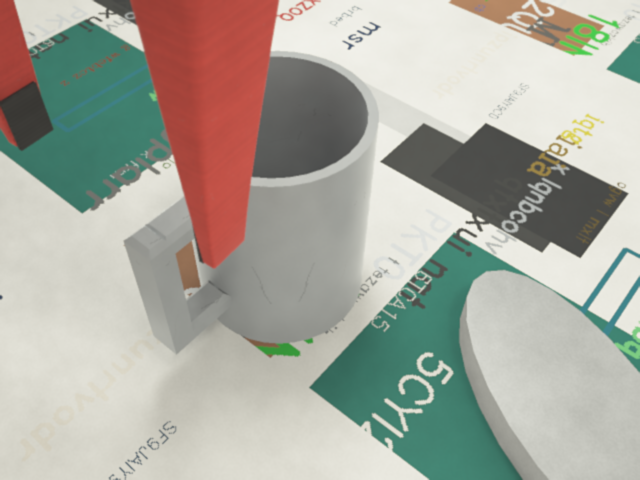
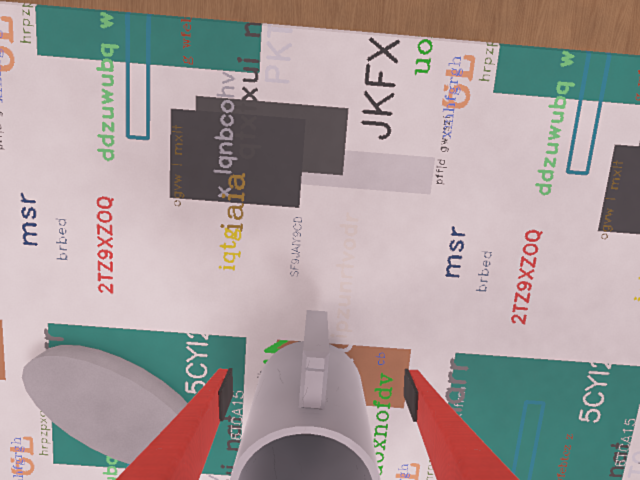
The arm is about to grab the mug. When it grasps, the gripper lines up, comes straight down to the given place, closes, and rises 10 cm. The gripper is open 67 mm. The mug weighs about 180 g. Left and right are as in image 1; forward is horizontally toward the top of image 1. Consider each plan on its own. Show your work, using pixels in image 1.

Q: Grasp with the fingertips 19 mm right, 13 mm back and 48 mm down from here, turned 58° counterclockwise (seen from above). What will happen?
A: Open fingertips: (96, 364) and (303, 295)
Their height above the table: 49 mm
Way in: clear.
Between the pads: nothing. They close 7 mm to the side of it.
Answer: The fingers miss it, and close on air.

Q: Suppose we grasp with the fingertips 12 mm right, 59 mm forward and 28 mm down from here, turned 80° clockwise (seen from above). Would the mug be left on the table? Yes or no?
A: Open fingertips: (146, 186) and (247, 75)
Their height above the table: 70 mm
Way in: clear.
The fingers overlap it by 18 mm from their tips.
They meet a corner or a slope.
That's too steep for friction to hold.
Answer: Yes

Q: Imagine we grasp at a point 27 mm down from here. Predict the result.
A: Open fingertips: (63, 204) and (224, 307)
Their height above the table: 70 mm
Way in: clear.
The fingers overlap it by 5 mm from their tips.
Width at the pads: 12 mm
Once gripped, the pads press on it head-on.
Weight: about 180 g
Center of mass: (267, 223), 52 mm horizontally from the middle of where it's gripped
The pads can hold that.
Answer: It's held firmly, and lifts cleanly.
